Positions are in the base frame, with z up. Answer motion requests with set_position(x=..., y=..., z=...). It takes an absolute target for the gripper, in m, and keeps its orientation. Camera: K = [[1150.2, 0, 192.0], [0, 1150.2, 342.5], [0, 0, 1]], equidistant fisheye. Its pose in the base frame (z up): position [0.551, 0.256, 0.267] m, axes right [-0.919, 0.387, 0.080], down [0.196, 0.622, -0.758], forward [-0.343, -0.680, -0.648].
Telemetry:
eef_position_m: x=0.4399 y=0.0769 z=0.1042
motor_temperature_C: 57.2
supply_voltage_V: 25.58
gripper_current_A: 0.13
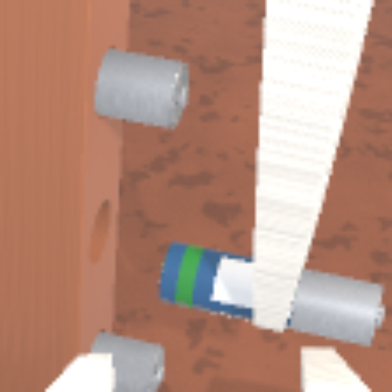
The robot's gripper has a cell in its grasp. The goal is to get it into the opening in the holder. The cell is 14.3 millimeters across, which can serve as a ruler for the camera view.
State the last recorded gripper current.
0.13 A
